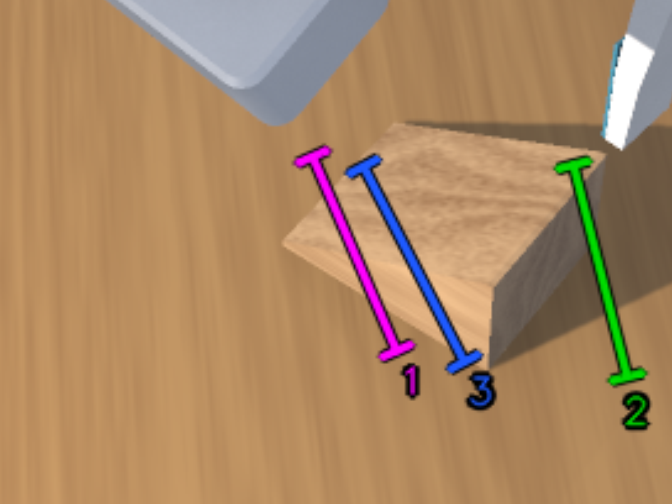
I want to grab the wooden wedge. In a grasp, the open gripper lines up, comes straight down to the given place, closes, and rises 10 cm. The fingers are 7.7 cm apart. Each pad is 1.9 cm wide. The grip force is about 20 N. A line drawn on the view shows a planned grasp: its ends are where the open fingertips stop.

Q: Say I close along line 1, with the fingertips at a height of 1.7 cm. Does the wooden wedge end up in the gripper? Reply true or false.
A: false
